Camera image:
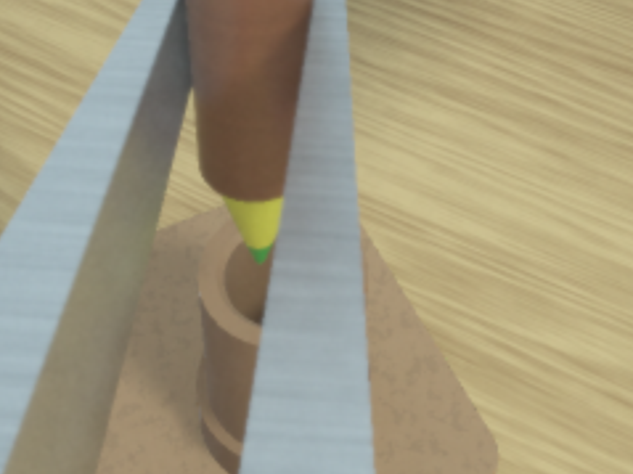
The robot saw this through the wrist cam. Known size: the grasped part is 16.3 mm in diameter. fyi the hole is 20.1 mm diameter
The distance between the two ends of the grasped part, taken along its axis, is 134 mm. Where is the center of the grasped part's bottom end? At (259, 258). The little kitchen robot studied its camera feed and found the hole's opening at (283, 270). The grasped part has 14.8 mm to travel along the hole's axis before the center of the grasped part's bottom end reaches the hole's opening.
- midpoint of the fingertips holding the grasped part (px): (255, 19)
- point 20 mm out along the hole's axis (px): (283, 192)
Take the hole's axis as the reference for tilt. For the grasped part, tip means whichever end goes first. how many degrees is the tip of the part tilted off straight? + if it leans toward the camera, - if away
+2.0°
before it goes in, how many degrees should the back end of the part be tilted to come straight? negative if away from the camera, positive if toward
+2.0°
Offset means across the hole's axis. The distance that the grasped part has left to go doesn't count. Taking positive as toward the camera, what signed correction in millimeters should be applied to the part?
-8.4 mm
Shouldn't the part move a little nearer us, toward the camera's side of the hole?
No
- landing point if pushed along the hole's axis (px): (261, 315)
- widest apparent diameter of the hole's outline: 120 px
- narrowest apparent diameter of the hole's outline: 102 px
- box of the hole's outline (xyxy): [223, 221, 343, 323]
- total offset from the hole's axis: 9.2 mm
